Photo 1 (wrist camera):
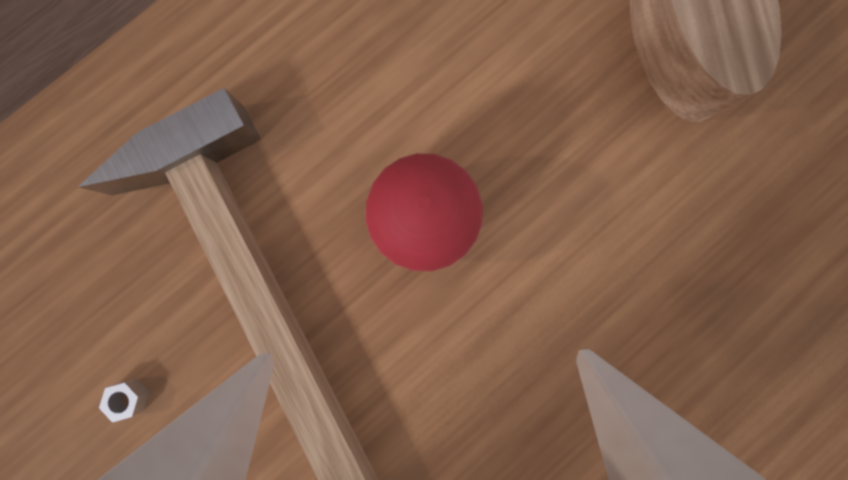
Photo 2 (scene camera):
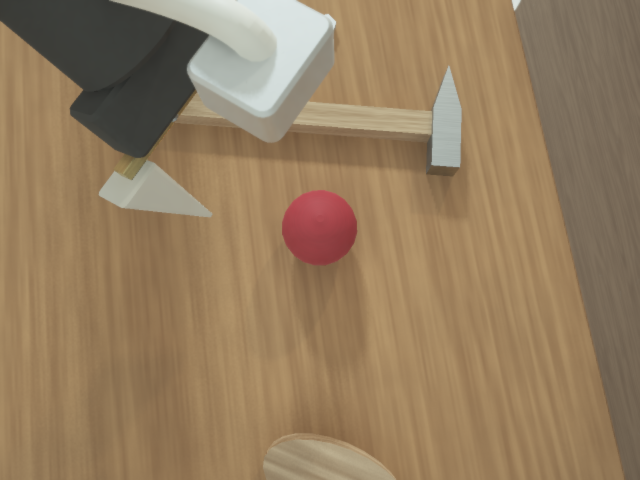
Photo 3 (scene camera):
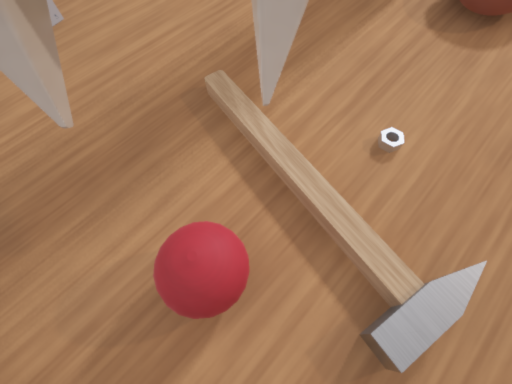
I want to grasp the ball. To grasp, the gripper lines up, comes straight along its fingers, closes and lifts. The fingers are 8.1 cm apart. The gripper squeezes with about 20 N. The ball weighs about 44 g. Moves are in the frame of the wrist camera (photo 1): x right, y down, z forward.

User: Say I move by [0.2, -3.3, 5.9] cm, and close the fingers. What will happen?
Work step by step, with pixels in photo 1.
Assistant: Open fingertips: [332, 235] and [528, 233]
Their height above the table: 3.8 cm
Way in: clear.
The fingers overlap it by 1.0 cm from their tips.
They meet a corner or a slope.
That's too steep for friction to hold.
Answer: It slips out of the fingers as they lift.

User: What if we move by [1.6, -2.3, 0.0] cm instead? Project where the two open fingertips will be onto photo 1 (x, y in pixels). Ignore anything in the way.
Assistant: [333, 272] and [638, 268]

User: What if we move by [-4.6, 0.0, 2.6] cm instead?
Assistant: [161, 335] and [407, 332]

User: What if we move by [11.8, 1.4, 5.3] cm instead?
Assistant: [620, 354] and [823, 352]

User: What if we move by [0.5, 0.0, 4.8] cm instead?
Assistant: [333, 321] and [544, 319]

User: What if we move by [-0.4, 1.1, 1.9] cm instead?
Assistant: [281, 374] and [541, 371]

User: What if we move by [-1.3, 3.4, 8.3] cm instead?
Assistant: [310, 379] and [483, 377]

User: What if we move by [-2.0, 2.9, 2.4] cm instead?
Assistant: [239, 425] and [488, 422]
